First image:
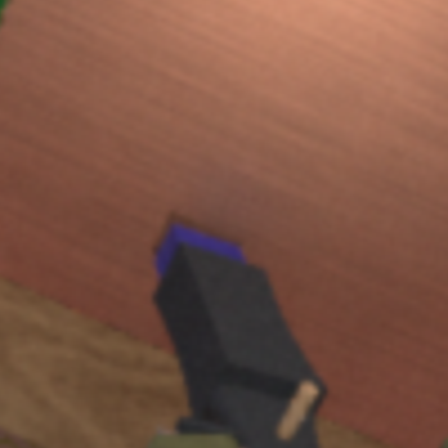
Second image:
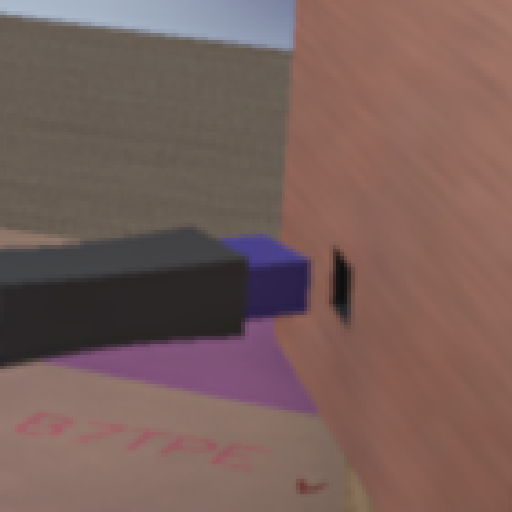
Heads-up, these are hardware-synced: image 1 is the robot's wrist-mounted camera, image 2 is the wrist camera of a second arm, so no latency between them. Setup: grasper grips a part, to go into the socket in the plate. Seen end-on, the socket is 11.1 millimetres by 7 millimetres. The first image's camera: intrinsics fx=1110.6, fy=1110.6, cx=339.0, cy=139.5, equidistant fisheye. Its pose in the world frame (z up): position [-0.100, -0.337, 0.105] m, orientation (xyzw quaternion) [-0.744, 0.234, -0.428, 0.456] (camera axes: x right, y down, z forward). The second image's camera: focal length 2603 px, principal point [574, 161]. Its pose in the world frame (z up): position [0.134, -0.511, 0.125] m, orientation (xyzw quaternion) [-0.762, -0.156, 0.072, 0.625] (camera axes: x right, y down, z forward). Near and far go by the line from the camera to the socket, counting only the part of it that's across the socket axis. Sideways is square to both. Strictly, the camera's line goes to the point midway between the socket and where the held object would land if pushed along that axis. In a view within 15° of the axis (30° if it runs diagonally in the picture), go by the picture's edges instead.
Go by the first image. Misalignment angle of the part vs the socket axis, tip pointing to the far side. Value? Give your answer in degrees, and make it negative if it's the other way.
-2
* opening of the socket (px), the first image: [197, 247]
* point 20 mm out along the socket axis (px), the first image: [178, 299]
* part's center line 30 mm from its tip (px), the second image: [35, 301]
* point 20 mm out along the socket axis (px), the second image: [160, 285]
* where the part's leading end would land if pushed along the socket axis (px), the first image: [201, 238]

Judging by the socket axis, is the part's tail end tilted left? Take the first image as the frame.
no

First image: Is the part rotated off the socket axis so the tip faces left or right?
left
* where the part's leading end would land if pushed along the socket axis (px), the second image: [342, 273]
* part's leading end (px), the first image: [196, 252]
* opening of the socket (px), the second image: [341, 286]
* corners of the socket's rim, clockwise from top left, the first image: [171, 209], [242, 242], [223, 283], [152, 252]
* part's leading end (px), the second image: [287, 273]

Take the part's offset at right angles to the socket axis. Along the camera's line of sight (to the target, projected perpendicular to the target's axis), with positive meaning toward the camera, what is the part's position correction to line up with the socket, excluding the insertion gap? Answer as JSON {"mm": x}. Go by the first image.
{"mm": -1.5}
